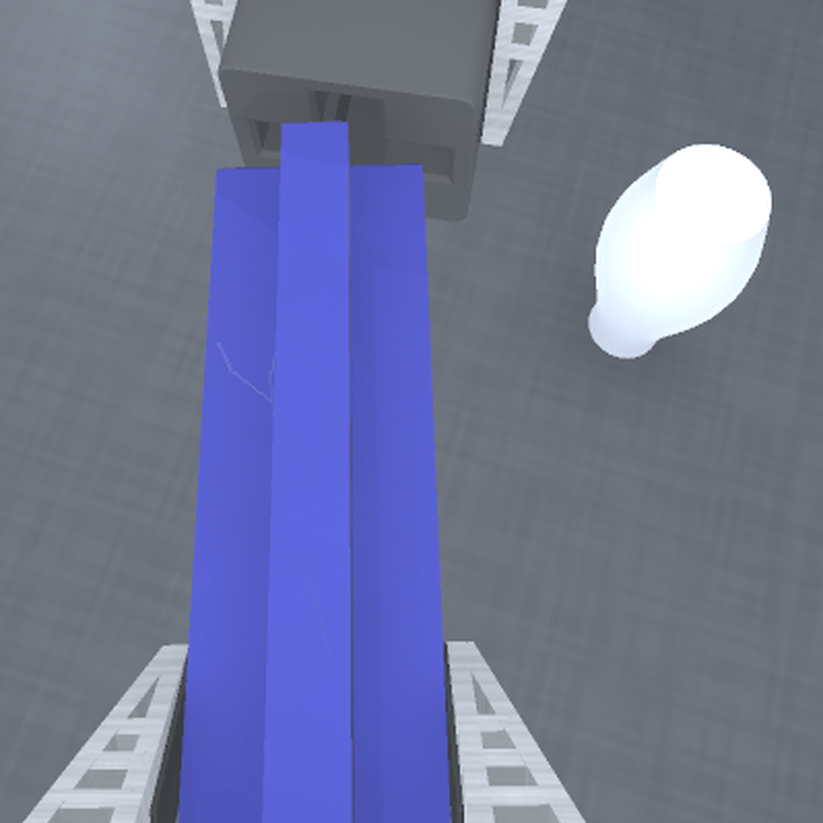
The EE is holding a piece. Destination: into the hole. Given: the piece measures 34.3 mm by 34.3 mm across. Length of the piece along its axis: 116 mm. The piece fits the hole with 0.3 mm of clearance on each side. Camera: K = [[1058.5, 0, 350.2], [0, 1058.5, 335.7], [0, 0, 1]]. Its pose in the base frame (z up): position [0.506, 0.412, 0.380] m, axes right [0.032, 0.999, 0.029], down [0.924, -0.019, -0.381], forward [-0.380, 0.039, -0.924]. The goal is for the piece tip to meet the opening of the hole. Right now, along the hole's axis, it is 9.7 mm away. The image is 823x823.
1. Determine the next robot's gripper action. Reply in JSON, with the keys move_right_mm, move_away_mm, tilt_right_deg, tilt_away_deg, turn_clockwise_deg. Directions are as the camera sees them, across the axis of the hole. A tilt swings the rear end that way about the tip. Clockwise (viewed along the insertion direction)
{"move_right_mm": 4.1, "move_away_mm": 6.1, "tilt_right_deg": -11, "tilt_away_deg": 7, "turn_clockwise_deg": -1}
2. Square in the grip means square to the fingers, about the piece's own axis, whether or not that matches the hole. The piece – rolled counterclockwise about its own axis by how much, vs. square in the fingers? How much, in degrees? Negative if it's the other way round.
0
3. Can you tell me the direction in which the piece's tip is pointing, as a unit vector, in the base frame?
[-1.00, 0.03, -0.06]
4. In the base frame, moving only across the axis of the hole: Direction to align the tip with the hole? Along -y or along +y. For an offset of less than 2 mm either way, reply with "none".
+y
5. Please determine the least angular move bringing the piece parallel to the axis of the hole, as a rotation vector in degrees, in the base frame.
[1, 6, -11]
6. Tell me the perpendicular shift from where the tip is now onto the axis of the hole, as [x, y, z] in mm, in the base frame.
[0.5, 3.5, -6.5]
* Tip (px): [321, 178]
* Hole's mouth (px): [351, 152]
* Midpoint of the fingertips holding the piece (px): [319, 672]
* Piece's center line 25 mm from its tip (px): [320, 309]
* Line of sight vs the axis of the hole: 61 degrees
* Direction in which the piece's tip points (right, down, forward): [-0.01, -0.90, 0.43]
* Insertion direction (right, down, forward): [0.19, -0.92, 0.33]
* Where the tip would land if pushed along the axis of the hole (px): [332, 130]
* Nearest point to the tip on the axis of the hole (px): [340, 200]
